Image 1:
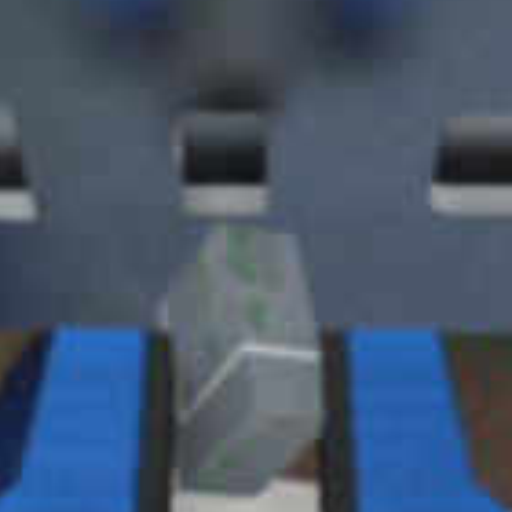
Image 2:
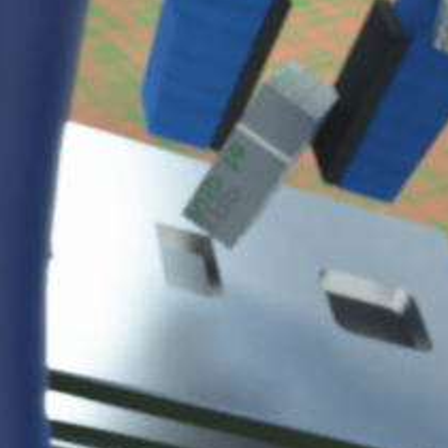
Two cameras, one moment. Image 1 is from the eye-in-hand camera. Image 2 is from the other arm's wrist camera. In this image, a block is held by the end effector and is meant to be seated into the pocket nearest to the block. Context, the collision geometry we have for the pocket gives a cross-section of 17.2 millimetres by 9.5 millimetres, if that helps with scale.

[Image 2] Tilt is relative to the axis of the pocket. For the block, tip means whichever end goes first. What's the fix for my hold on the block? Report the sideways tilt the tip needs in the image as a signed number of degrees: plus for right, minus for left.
8.3°
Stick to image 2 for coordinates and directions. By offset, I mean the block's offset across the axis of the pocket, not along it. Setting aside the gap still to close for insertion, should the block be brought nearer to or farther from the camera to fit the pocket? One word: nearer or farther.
farther
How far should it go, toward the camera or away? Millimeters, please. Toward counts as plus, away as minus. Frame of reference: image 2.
-4.4 mm
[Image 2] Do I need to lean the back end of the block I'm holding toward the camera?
Yes.
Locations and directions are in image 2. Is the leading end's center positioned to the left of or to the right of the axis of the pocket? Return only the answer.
Right
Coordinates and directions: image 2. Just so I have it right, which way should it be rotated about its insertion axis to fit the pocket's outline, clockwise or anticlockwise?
Anticlockwise
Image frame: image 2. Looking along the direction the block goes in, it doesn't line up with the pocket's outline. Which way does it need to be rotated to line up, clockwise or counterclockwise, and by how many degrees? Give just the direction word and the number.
counterclockwise 27.4
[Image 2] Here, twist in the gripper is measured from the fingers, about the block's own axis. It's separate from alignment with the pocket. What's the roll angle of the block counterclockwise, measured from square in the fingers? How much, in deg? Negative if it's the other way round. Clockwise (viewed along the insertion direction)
-27.2
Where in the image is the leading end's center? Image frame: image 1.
(221, 274)
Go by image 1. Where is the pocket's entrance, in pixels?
(223, 165)
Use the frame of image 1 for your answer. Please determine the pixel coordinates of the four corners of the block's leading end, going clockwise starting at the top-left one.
(219, 220), (293, 234), (223, 322), (153, 311)
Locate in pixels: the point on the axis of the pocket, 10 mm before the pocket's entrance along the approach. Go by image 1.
(222, 243)
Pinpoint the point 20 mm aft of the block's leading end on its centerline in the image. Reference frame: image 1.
(253, 443)
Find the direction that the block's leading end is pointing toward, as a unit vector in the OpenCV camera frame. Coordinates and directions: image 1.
[-0.17, -0.80, 0.58]
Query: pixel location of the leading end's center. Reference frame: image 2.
(220, 216)
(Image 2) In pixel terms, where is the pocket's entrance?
(189, 260)
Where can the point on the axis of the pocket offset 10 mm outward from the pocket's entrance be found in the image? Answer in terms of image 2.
(215, 203)
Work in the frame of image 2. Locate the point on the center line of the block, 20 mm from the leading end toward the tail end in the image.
(298, 97)
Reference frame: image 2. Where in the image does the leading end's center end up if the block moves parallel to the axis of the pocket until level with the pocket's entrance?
(192, 278)
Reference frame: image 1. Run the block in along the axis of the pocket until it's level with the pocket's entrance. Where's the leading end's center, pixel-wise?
(223, 192)
